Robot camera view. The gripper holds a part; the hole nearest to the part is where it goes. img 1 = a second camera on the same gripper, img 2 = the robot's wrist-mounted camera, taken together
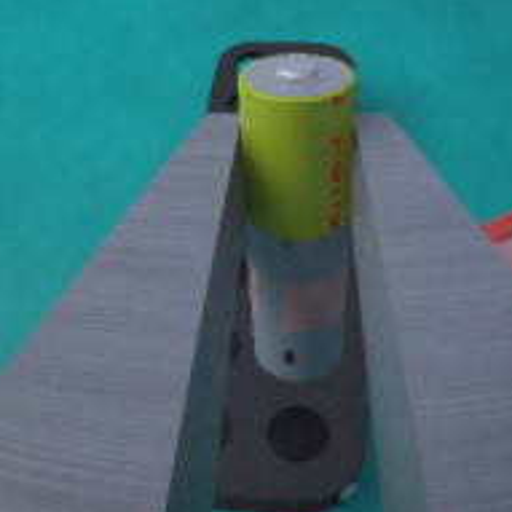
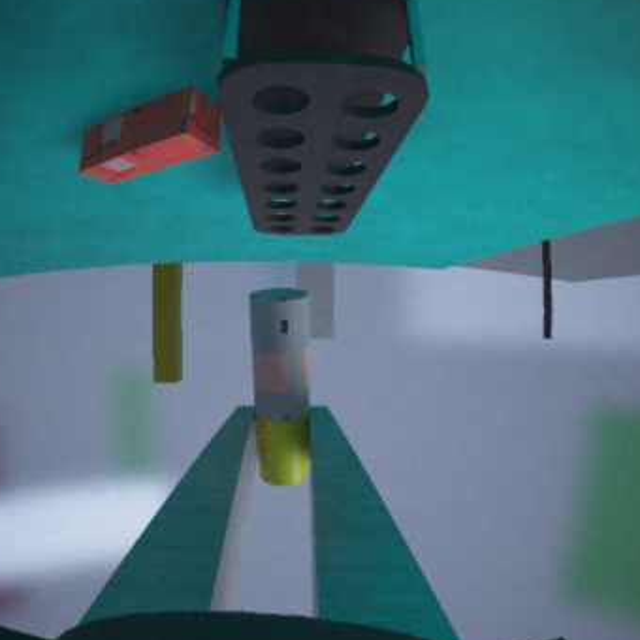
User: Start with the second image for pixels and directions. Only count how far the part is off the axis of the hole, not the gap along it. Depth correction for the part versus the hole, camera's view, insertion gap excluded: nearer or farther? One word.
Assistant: nearer
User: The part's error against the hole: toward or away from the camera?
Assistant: Away
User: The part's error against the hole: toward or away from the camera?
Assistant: Away
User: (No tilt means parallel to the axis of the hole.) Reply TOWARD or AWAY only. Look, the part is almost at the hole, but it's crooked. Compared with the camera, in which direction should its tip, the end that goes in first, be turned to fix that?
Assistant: AWAY
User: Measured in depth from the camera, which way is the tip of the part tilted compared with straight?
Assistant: Toward the camera
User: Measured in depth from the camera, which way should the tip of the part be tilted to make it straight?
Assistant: Away from the camera
